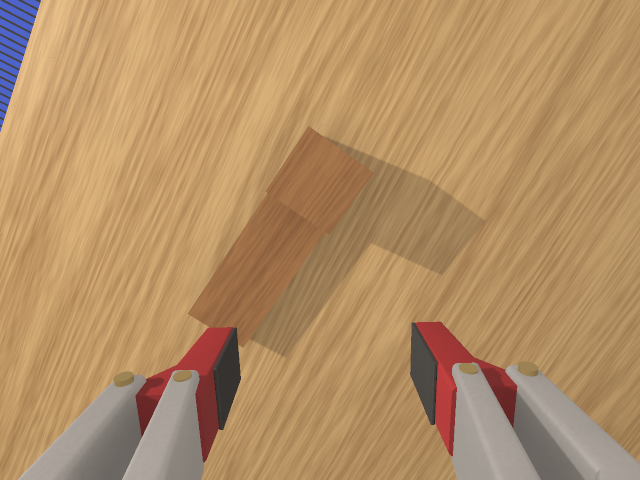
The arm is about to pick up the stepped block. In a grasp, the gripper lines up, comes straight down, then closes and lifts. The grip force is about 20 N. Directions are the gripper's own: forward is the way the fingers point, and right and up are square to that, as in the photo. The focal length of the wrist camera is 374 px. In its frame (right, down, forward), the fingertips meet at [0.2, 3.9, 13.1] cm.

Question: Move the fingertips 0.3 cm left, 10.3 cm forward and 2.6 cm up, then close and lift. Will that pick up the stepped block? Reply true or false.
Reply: false

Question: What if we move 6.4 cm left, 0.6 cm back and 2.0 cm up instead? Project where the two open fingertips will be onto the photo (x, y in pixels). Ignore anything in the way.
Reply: [31, 312] and [217, 307]

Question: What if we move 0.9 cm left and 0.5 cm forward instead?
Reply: [218, 346] and [383, 342]

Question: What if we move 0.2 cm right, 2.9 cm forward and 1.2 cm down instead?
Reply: [259, 343] and [397, 339]

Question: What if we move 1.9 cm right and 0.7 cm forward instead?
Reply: [293, 342] and [456, 337]

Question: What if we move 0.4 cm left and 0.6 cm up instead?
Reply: [225, 338] and [398, 333]

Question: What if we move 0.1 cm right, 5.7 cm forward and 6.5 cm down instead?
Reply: [273, 408] and [384, 405]

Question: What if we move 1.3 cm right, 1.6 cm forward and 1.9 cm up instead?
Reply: [277, 286] and [435, 281]

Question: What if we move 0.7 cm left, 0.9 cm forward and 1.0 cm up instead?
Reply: [223, 316] and [386, 312]
